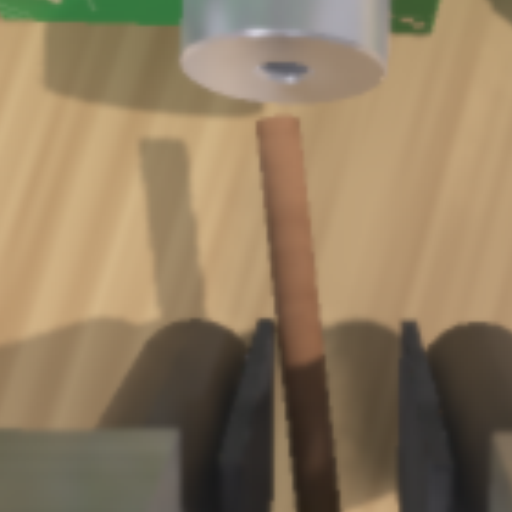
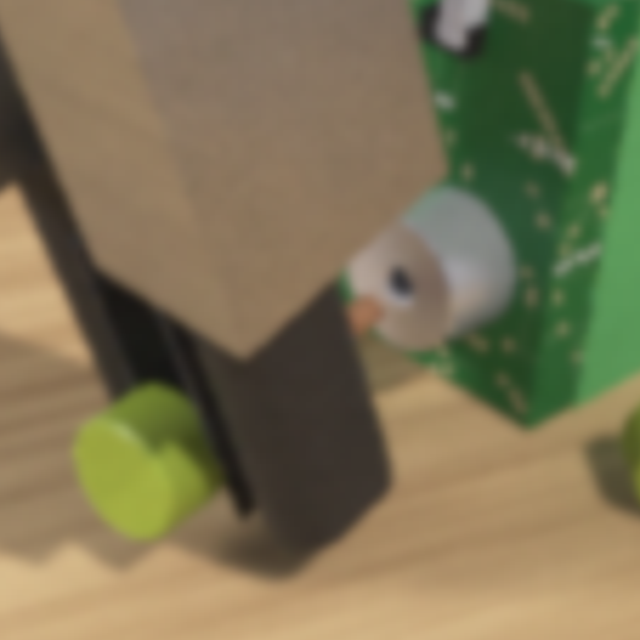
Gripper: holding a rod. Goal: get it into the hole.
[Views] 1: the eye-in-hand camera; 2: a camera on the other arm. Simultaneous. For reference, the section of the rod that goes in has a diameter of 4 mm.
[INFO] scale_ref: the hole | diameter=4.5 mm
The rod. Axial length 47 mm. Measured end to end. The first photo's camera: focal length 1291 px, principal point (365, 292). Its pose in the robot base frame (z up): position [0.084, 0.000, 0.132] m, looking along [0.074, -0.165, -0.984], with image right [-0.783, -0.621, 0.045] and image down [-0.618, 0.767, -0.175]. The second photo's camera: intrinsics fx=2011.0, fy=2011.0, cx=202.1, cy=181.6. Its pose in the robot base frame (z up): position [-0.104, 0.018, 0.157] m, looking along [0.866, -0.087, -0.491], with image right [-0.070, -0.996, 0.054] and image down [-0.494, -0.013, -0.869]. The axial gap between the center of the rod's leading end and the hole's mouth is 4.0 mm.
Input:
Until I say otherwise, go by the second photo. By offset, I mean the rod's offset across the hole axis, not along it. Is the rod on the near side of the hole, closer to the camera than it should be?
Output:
No
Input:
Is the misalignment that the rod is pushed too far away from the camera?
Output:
Yes
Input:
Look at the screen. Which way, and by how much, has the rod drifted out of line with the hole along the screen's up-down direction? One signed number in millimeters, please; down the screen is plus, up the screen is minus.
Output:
+1.3 mm
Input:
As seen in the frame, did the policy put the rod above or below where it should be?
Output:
Below
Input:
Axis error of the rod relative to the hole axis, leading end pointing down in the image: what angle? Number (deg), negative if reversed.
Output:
-7
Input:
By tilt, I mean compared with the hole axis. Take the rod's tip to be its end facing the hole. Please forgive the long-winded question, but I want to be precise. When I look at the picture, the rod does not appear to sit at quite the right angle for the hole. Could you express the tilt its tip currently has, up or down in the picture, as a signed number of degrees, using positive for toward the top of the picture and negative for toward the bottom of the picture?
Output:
+7°
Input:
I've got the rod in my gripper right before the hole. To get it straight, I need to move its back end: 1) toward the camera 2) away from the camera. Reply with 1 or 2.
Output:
2
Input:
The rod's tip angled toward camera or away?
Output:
away
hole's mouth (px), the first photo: (284, 72)
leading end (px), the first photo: (277, 121)
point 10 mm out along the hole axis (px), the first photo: (281, 178)
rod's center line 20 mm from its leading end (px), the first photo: (300, 336)
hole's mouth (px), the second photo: (397, 284)
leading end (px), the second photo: (371, 307)
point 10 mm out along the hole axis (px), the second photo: (342, 309)
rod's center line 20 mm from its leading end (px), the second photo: (272, 377)
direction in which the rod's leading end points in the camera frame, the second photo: [0.66, -0.38, 0.65]
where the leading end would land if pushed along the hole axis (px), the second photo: (392, 297)
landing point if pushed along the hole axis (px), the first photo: (278, 80)
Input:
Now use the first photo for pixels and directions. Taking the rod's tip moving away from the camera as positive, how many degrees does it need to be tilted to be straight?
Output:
3°
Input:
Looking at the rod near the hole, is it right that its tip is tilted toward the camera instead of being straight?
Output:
Yes
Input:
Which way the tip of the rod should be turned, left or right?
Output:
It should be turned to the right.
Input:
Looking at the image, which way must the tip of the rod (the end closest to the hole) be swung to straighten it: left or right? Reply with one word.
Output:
right
